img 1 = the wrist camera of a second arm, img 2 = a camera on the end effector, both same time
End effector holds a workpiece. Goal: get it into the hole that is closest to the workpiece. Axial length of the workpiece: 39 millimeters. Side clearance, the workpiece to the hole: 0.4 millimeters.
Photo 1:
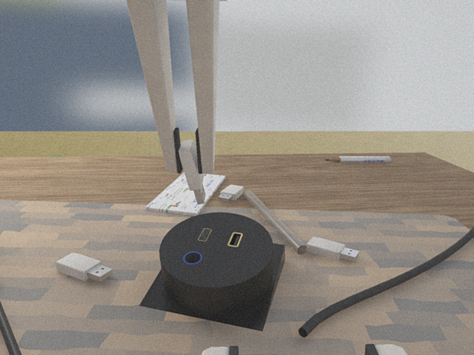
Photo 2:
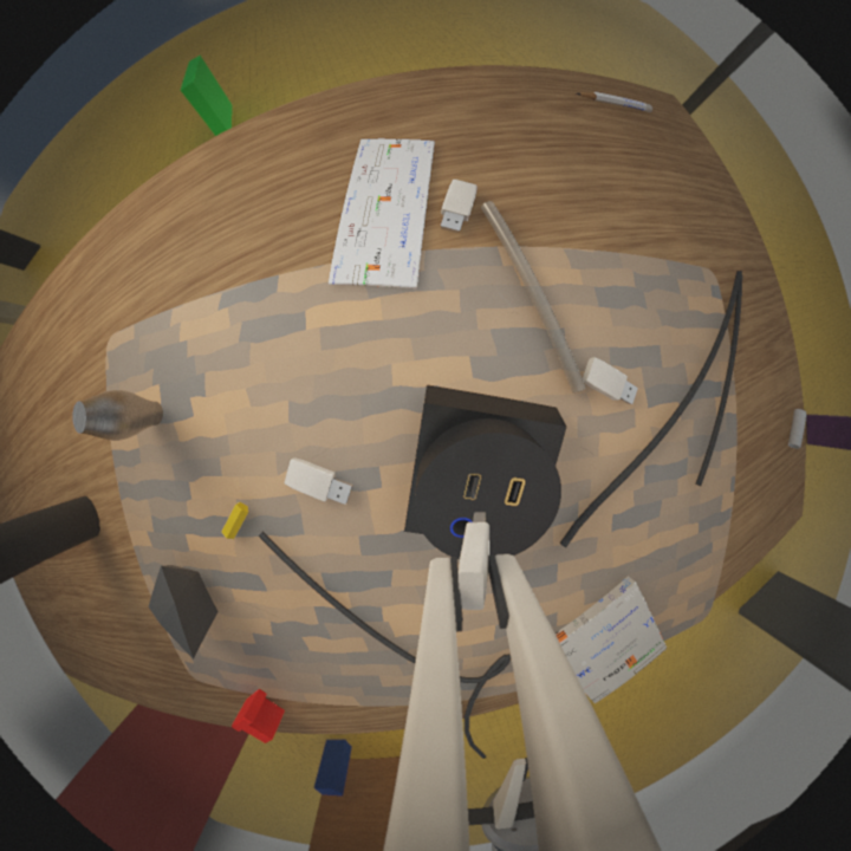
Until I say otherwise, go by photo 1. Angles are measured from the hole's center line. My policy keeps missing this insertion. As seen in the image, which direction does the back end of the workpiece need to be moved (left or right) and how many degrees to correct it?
Right, 10 degrees
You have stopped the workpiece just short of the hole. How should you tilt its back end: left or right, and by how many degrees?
Right, 10°
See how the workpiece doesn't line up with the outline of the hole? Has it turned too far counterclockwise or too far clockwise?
counterclockwise
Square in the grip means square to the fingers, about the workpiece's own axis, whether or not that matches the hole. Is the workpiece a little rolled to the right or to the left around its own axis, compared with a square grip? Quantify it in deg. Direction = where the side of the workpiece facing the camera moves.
4 degrees right
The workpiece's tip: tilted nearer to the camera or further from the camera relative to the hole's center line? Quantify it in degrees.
4 degrees nearer
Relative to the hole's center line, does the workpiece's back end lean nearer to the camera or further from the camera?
Further
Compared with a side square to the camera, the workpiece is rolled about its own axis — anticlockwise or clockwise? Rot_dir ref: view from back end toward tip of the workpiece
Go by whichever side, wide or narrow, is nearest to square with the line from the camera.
Clockwise
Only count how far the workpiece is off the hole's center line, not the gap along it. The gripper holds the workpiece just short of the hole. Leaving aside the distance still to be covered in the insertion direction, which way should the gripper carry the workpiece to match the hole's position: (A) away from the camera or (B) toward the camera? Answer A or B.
A
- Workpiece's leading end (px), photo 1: (201, 199)
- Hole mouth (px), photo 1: (204, 234)
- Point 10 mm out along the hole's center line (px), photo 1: (204, 223)
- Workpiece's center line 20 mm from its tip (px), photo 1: (193, 172)
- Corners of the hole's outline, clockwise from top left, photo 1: (204, 228), (211, 229), (205, 241), (198, 239)
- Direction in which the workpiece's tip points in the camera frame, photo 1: [0.21, 0.87, 0.45]
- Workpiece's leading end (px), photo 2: (480, 524)
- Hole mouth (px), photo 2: (472, 486)
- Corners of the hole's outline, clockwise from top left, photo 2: (469, 474), (480, 475), (474, 498), (464, 497)
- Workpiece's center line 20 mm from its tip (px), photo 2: (476, 554)
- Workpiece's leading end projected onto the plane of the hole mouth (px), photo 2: (472, 489)
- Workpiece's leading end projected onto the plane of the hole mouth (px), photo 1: (204, 236)
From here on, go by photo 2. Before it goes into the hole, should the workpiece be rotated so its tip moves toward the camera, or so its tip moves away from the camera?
It should be rotated so its tip moves toward the camera.
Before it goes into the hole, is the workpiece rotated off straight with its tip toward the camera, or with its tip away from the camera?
It's rotated with its tip away from the camera.
